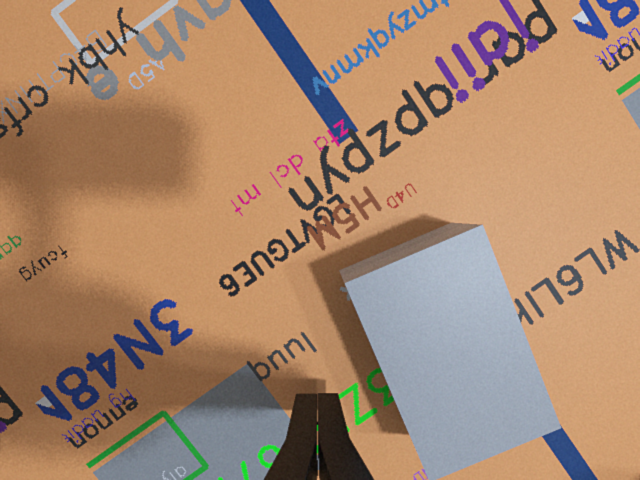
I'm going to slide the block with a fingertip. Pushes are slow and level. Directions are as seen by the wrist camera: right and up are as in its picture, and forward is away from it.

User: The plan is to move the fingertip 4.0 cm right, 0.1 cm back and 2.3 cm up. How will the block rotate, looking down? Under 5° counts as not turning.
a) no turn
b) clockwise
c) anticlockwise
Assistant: a

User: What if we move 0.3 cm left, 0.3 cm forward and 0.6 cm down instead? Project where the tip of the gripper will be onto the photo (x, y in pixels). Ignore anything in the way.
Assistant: [311, 419]

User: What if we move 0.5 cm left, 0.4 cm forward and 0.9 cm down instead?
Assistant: [305, 424]

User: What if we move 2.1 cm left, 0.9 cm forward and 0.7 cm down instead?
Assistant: [273, 413]

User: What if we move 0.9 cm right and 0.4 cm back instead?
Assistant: [337, 413]
